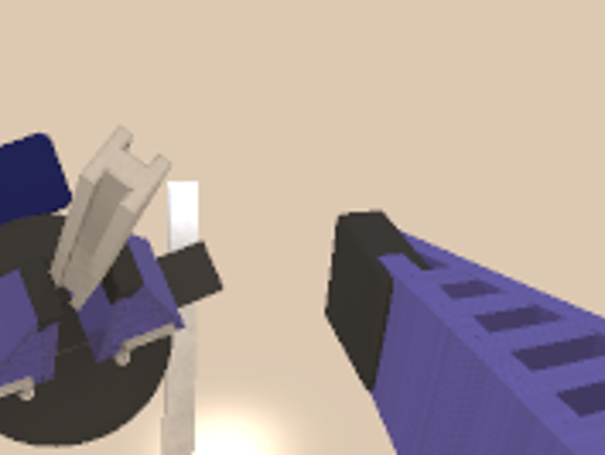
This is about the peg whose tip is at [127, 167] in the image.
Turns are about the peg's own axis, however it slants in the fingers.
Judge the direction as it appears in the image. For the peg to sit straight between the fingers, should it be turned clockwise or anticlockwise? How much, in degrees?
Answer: 32 deg clockwise
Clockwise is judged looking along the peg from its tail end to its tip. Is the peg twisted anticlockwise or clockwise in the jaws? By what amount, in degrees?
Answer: 32 deg clockwise
